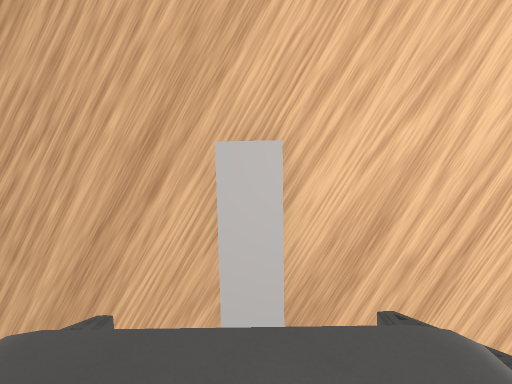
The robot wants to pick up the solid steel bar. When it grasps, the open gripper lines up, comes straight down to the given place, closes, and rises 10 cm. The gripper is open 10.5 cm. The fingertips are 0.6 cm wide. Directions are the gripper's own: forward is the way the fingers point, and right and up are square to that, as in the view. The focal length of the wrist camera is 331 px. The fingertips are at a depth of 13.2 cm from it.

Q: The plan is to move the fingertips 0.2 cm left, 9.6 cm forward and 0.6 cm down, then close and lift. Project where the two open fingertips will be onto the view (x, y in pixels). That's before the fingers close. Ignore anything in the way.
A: (175, 260) and (327, 257)

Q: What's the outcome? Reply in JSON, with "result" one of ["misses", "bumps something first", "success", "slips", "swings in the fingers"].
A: {"result": "success"}

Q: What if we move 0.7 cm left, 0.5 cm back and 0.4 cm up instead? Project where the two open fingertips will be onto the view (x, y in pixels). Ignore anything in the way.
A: (90, 319) and (363, 315)
